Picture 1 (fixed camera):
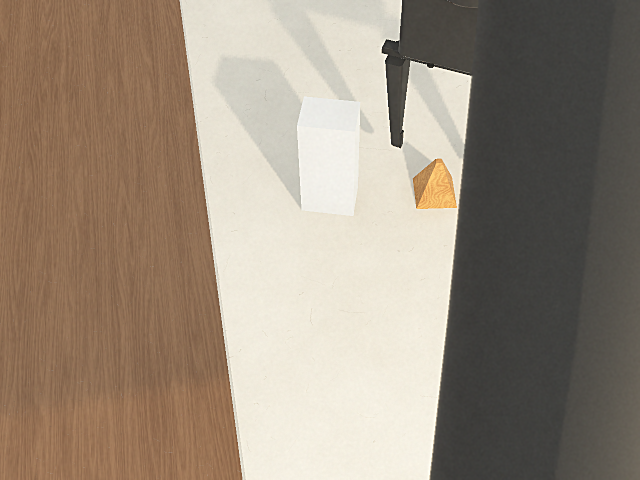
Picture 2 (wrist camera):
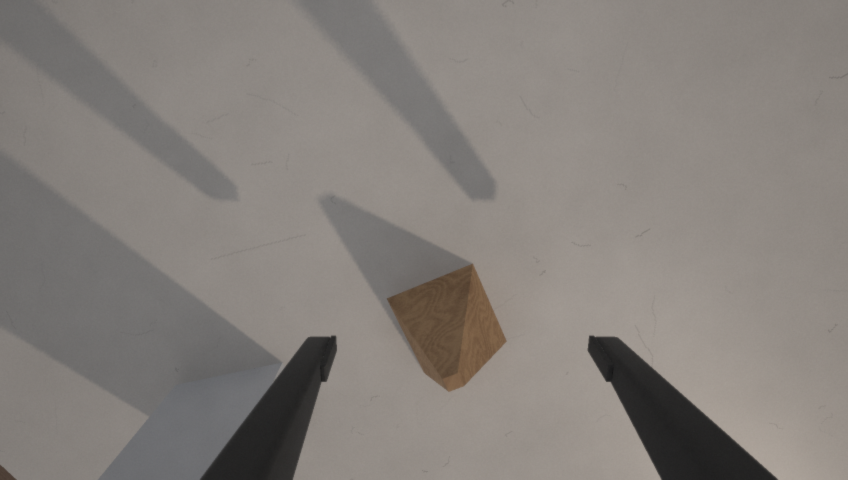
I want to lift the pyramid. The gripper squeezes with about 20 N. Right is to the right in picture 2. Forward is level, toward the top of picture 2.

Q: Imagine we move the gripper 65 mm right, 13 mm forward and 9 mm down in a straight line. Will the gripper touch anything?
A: No
